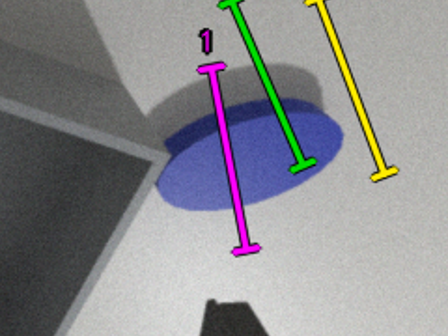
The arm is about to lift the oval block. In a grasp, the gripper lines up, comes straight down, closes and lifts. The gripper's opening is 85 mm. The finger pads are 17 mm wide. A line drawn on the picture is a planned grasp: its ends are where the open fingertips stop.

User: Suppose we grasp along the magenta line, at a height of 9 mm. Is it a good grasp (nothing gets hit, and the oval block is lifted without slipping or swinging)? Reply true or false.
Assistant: true
